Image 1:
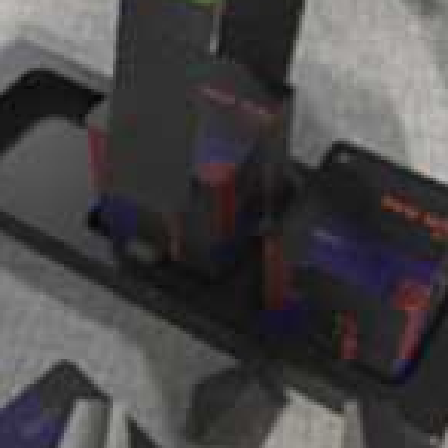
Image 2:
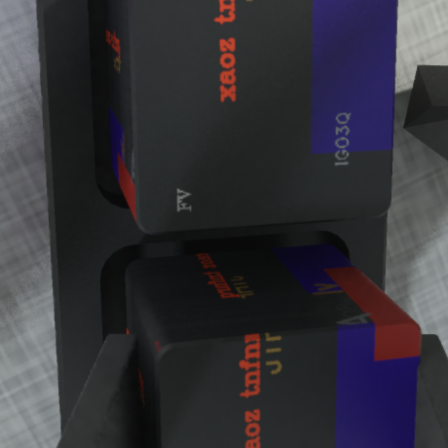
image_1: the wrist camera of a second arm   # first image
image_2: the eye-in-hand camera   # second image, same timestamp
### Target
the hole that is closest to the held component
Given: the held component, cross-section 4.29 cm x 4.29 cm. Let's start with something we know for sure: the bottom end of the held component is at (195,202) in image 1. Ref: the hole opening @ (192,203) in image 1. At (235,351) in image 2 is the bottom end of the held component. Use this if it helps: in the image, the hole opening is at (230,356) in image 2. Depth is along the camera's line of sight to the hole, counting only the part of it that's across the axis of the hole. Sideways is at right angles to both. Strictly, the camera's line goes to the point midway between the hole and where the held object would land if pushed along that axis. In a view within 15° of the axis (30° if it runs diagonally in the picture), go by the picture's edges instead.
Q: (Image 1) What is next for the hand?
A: It's lined up and straight, so slide it straight in.
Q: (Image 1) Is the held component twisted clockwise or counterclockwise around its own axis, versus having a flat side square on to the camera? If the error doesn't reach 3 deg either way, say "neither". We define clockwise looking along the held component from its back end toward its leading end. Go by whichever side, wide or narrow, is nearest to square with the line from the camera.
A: clockwise
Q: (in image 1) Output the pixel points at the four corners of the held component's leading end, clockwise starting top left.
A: (176,134), (288,185), (217,280), (100,220)
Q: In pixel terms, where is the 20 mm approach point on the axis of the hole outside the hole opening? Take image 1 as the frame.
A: (190,159)
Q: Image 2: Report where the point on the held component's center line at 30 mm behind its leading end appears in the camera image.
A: (274,422)
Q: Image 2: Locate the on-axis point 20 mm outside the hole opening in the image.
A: (253,401)
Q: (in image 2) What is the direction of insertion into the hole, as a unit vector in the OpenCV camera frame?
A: [-0.26, -0.23, 0.94]
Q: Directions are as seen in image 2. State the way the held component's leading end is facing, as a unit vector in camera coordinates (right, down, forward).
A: [-0.26, -0.23, 0.94]
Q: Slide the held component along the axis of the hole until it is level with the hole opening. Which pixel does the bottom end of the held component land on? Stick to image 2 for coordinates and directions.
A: (233,347)
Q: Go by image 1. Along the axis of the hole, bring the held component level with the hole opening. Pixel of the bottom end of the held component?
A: (196,207)
